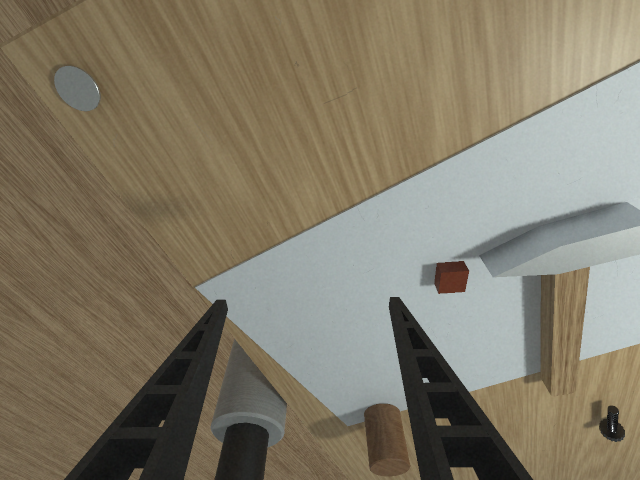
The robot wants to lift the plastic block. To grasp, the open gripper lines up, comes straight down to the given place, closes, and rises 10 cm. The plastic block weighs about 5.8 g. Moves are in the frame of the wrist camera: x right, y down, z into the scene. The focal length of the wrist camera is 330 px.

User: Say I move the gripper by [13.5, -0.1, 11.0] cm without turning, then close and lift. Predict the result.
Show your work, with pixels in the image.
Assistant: Open fingertips: [430, 276] and [527, 275]
Their height above the table: 1.0 cm
Way in: clear.
The fingers overlap it by 0.3 cm from their tips.
Width at the pads: 2.2 cm
Once gripped, the pads press on it about 5° from head-on.
Weight: about 5.8 g
Center of mass: [450, 277], 0.5 cm horizontally from the middle of where it's gripped
The pads can hold that.
Answer: It's held firmly, and lifts cleanly.

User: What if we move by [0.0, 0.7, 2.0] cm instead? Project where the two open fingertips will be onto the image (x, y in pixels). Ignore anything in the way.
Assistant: [237, 308] and [381, 307]

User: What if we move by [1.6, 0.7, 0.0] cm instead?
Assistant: [260, 318] and [422, 316]
